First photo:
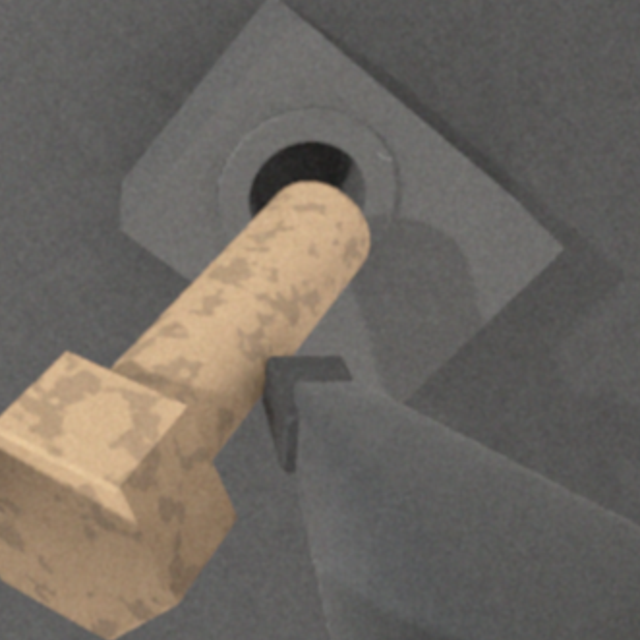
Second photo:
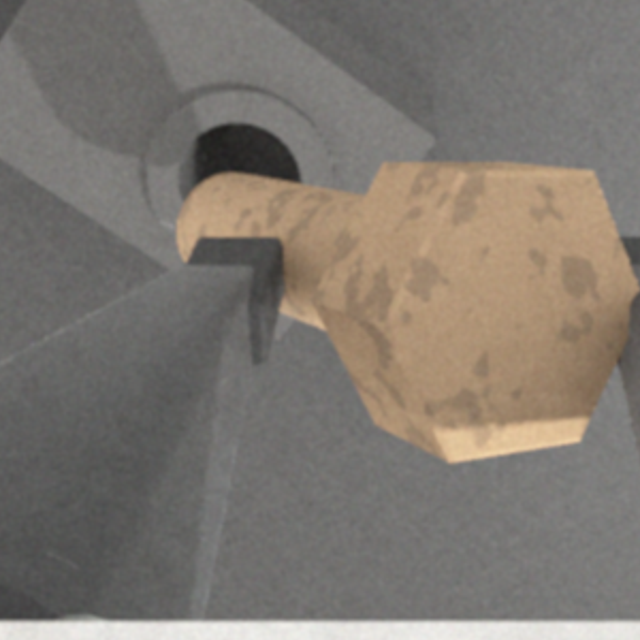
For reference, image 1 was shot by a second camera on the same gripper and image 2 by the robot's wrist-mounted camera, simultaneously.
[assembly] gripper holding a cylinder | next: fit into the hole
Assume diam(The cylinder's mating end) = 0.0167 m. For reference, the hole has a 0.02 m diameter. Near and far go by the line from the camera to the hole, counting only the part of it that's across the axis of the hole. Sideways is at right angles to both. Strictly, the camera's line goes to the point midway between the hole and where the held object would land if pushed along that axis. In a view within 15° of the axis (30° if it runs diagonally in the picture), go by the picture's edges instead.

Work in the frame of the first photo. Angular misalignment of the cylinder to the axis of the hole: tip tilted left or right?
right

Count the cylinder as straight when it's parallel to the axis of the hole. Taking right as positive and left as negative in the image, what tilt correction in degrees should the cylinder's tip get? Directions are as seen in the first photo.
-33°

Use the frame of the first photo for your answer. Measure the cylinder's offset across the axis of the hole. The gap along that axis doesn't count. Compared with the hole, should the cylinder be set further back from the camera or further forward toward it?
Further back

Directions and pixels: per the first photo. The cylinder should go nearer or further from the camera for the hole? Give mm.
Further, 1.5 mm.

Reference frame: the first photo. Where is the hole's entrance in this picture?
x=307, y=198

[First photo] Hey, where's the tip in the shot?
x=320, y=228

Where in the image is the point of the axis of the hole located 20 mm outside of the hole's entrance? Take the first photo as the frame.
x=326, y=240

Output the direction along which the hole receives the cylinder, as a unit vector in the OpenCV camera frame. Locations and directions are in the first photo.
[0.02, -0.46, 0.89]

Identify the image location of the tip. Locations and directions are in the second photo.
x=228, y=229

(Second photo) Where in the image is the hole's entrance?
x=239, y=182

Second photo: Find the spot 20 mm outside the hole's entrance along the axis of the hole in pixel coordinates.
x=221, y=225

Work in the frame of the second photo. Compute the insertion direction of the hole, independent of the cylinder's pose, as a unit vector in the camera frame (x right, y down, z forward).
[-0.02, -0.36, 0.93]

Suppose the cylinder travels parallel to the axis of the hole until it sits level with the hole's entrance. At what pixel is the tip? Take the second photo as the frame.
x=244, y=189

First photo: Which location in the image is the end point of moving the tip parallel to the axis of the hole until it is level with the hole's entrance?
x=303, y=191
